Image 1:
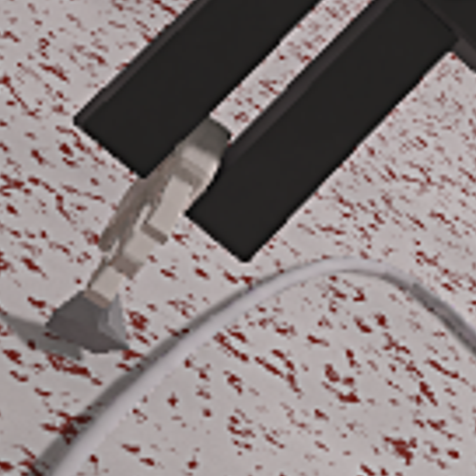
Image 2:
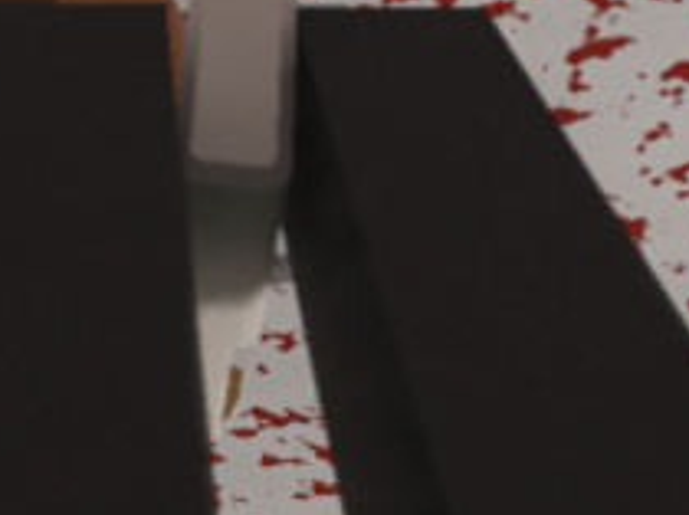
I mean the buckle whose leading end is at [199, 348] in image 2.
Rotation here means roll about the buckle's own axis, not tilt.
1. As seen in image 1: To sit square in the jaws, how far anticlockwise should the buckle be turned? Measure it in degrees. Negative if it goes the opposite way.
-6

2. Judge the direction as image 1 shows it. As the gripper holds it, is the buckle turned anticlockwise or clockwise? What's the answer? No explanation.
Anticlockwise

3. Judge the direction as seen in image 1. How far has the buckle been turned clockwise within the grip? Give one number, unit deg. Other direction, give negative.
-6

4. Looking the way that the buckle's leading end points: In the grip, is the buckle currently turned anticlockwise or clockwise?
Clockwise

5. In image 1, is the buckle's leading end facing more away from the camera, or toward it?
Toward
